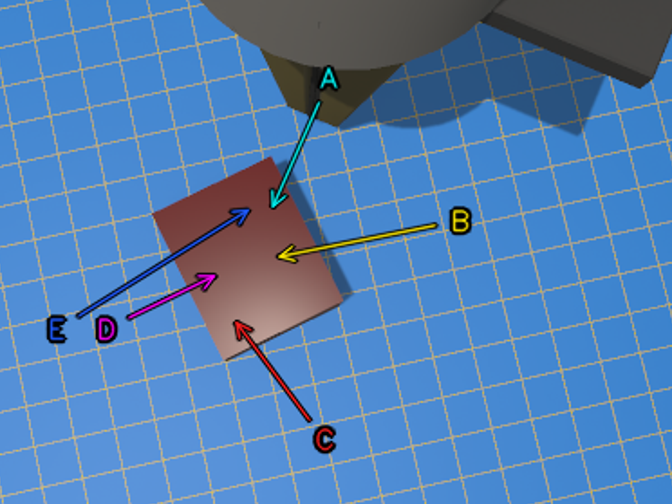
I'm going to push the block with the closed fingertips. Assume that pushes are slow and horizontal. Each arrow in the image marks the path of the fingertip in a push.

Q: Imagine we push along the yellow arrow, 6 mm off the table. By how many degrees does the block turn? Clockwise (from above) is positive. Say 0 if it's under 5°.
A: 0
